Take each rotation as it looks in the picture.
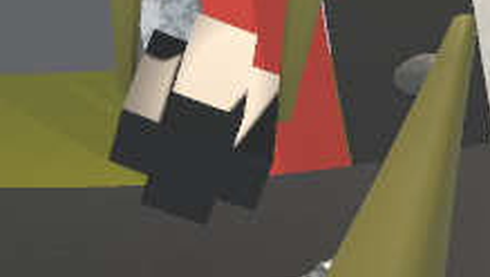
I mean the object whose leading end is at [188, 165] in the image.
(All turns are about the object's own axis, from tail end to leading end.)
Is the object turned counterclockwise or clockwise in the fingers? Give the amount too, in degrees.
Clockwise, 13.3°

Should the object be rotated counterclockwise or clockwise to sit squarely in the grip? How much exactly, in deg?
Counterclockwise, 13.3°
